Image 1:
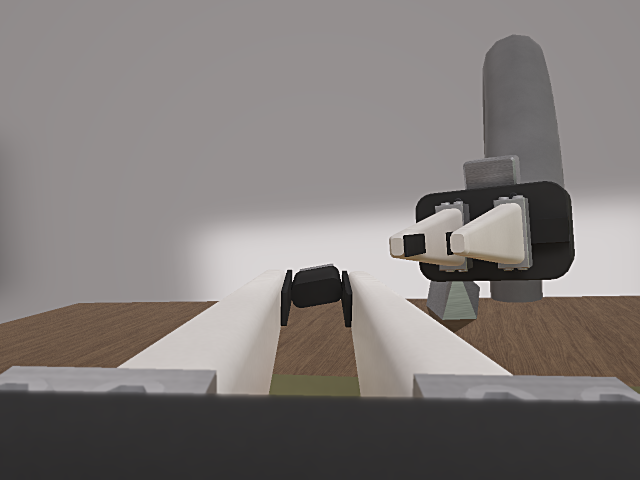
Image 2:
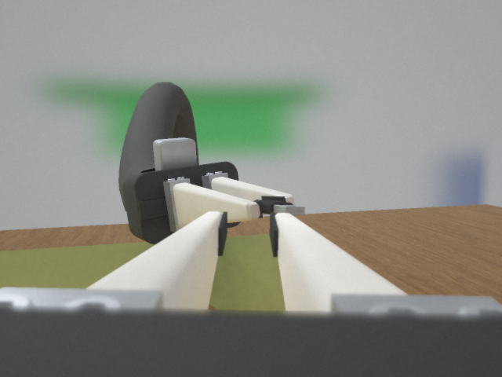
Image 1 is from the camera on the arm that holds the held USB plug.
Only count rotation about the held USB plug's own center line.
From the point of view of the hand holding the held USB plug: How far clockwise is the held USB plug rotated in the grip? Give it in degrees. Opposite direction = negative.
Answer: -11
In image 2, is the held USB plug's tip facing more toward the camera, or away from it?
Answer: Toward
